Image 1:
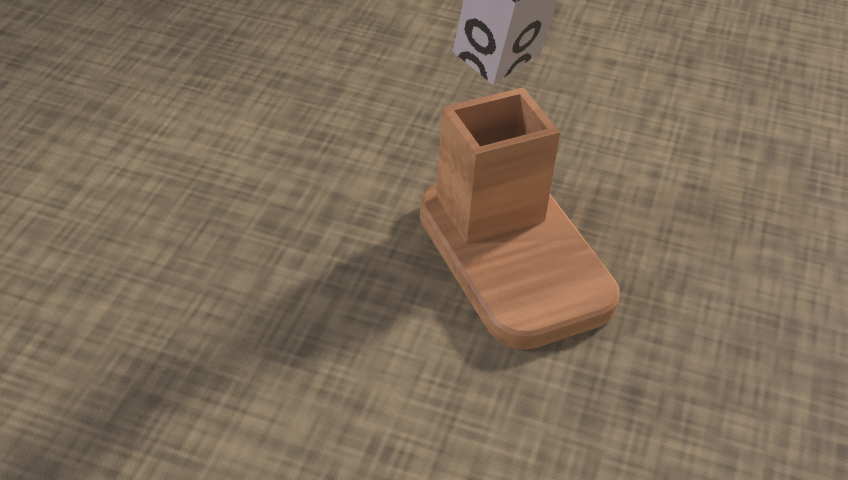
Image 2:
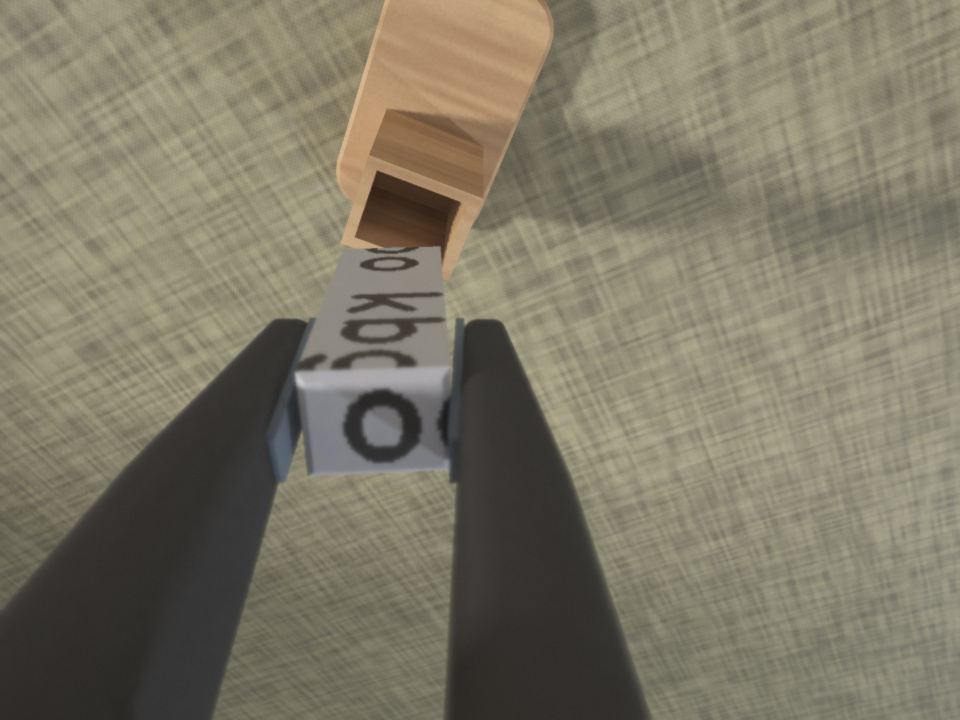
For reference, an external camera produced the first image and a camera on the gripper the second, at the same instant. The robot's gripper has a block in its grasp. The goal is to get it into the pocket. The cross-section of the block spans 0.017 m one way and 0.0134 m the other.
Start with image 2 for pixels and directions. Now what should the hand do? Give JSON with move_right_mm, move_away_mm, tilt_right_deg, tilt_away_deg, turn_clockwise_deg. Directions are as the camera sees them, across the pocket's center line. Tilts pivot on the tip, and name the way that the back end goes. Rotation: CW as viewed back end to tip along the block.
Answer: {"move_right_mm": 0.7, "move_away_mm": -5.3, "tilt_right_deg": -2, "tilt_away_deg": 12, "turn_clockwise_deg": 22}
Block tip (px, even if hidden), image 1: (496, 54)
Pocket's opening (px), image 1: (500, 119)
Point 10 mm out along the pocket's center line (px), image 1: (504, 86)
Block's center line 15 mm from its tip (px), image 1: (508, 8)
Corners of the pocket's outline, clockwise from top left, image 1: (453, 110), (520, 94), (548, 128), (480, 146)
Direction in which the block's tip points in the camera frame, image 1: [-0.13, 0.55, 0.82]
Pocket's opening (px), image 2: (410, 221)
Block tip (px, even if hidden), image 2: (394, 282)
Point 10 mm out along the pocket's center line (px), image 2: (406, 243)
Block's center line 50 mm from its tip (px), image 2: (378, 407)
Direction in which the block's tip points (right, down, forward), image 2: [-0.07, -0.39, 0.92]
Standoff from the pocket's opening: 15.7 mm
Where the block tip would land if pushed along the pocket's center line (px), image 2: (402, 244)
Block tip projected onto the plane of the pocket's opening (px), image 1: (490, 106)

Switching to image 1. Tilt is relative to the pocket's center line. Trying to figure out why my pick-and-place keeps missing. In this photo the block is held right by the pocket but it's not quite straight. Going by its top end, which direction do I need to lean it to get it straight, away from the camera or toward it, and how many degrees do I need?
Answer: Away from the camera, 10°
